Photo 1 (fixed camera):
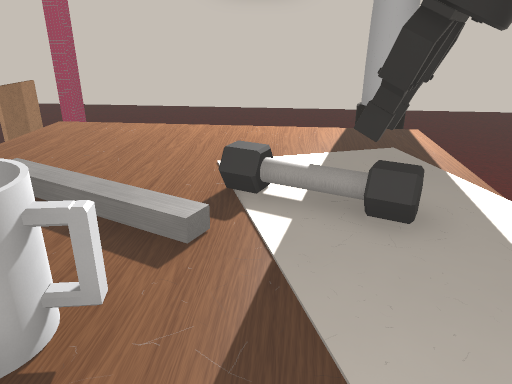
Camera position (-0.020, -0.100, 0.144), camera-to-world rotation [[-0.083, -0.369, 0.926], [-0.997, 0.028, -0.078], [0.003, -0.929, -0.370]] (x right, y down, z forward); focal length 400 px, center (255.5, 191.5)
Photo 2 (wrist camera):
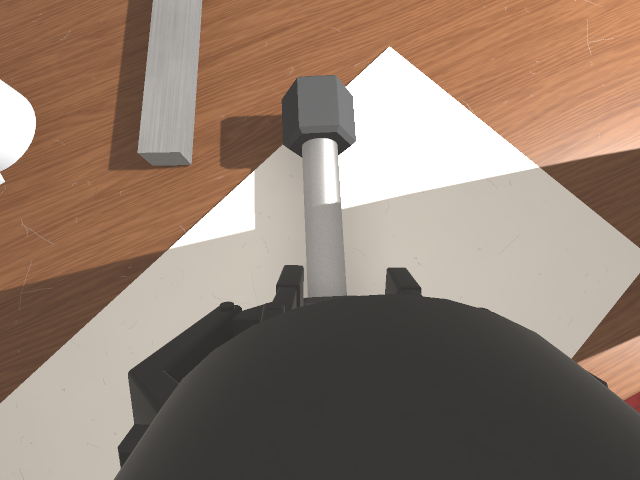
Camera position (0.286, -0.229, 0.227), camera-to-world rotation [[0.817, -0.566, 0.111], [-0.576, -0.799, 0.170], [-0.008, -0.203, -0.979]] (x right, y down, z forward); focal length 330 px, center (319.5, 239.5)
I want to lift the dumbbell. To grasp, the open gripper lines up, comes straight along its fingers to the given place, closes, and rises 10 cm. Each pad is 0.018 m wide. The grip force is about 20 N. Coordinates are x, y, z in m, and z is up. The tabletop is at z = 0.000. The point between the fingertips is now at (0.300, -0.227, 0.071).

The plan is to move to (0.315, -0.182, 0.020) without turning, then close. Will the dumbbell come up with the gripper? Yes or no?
Yes
